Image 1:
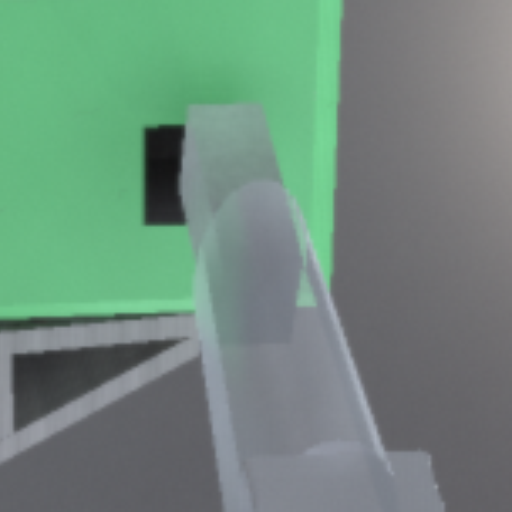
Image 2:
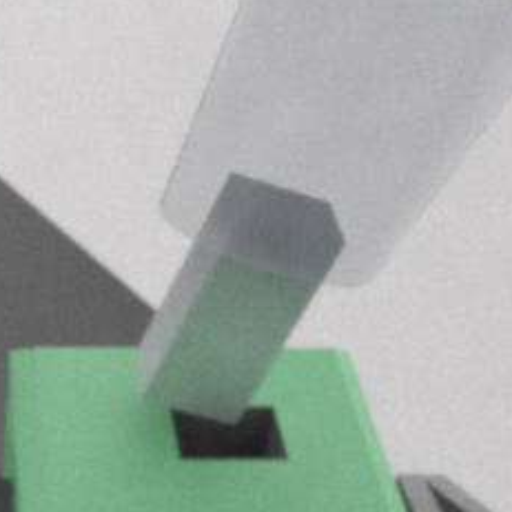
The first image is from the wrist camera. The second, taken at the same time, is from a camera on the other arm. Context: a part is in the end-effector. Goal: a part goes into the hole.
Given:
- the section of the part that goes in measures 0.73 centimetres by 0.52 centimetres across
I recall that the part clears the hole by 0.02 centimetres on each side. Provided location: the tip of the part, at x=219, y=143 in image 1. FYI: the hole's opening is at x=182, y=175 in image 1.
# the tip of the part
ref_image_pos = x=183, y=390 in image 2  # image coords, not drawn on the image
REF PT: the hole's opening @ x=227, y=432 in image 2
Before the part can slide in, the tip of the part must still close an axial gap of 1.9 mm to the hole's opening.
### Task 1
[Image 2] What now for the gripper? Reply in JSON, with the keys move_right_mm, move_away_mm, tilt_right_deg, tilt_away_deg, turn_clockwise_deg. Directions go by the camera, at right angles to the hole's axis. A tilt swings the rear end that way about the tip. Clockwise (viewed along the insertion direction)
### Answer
{"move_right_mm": 3.6, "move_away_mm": -1.5, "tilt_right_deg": -17, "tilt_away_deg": -7, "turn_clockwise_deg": -2}
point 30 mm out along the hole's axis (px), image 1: x=235, y=364
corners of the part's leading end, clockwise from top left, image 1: x=187, y=102, x=261, y=100, x=250, y=182, x=178, y=184
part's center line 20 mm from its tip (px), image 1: x=266, y=342
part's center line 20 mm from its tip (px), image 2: x=312, y=162
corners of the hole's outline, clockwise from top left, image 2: x=169, y=406, x=273, y=406, x=288, y=459, x=179, y=459
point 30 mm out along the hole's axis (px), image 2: x=296, y=59
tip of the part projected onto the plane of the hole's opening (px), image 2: x=180, y=409
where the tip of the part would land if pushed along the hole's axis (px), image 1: x=216, y=133
